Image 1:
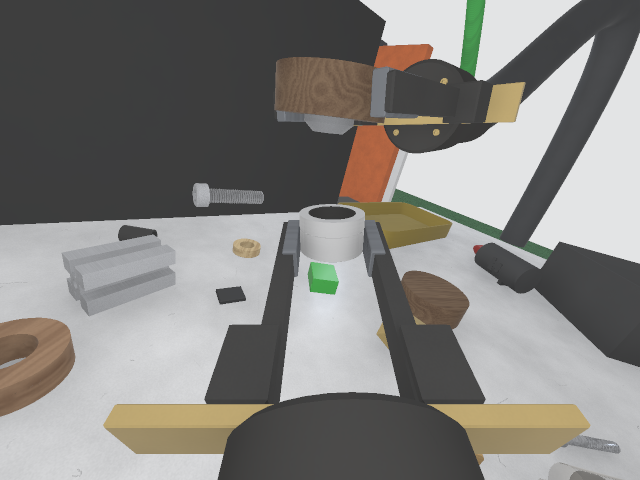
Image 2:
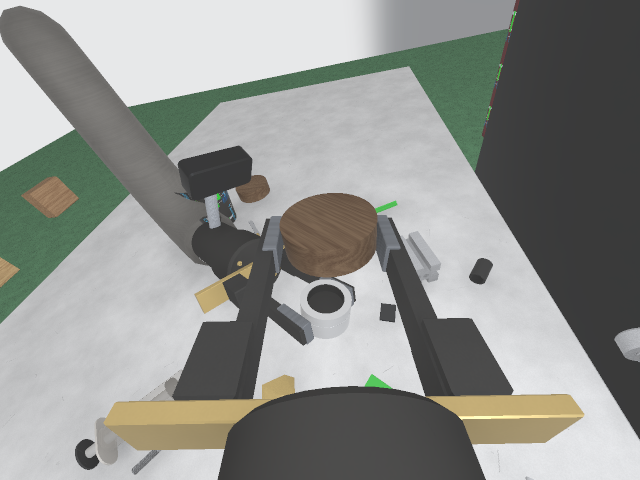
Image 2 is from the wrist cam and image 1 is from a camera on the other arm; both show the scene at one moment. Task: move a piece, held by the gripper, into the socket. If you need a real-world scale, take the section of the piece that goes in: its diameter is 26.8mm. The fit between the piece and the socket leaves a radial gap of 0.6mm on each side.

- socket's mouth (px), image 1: [332, 212]
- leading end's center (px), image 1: [327, 132]
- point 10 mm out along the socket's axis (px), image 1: [332, 196]
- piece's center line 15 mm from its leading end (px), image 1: [331, 101]
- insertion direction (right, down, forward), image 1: [0.00, 0.92, 0.38]
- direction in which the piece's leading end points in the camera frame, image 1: [-0.11, 0.90, 0.42]
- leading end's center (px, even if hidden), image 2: [331, 252]
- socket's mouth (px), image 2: [325, 298]
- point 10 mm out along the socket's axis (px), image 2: [325, 289]
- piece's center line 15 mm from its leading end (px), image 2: [329, 234]
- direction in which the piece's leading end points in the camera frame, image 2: [0.11, 0.76, 0.63]
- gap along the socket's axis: 44.8 mm
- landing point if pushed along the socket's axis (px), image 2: [330, 297]
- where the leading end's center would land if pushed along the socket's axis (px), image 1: [326, 211]
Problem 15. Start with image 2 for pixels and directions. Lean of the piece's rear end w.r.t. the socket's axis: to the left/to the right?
left
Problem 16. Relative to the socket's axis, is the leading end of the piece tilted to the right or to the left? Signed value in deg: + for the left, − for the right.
-6
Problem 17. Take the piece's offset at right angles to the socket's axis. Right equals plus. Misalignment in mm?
3.4 mm
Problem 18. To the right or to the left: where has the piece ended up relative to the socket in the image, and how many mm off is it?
To the right, 3.4 mm
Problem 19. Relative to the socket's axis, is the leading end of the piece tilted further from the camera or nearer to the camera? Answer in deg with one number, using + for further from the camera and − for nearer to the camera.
+3
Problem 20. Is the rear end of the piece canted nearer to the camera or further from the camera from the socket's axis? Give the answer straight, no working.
nearer
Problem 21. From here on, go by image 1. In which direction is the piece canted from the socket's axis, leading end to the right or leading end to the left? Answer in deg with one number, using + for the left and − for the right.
+6
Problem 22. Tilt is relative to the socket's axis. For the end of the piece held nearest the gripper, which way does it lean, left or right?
right
